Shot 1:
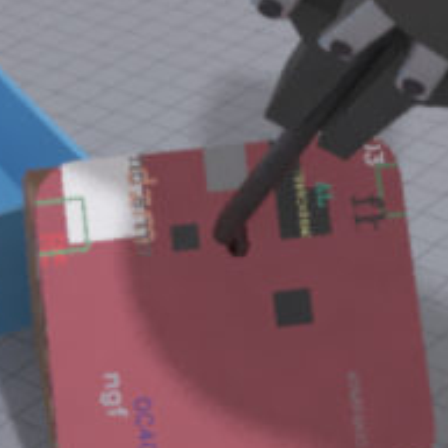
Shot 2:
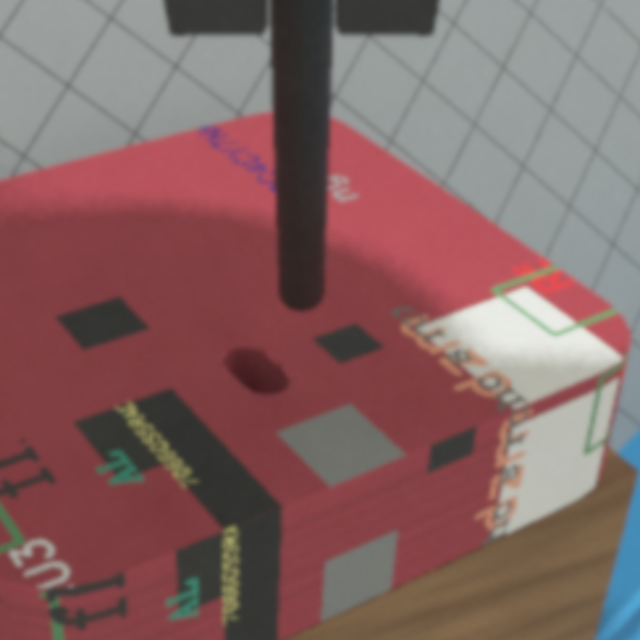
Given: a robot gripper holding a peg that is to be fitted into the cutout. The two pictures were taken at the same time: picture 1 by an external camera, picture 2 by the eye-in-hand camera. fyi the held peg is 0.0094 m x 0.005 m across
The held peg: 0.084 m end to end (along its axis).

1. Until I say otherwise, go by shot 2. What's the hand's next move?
Tilt the peg's rear end 30 degrees to the far side, pivoting on its leading end. Roll it 33 degrees counterclockwise, as seen from its rear end. Shift the peg 4.7 mm left and 0.7 mm to the near side. Then slide it straight in.
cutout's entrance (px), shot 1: (237, 236)
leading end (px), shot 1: (224, 228)
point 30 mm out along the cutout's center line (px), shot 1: (256, 233)
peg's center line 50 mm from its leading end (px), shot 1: (313, 115)
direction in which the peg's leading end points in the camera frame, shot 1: [-0.32, 0.59, 0.74]
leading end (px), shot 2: (301, 274)
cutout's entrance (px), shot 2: (256, 369)
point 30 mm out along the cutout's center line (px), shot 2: (261, 130)
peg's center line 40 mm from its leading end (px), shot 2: (301, 47)
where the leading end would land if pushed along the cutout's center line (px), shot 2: (297, 366)
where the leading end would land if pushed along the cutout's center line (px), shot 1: (217, 229)

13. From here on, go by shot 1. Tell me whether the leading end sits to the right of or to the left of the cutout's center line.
left
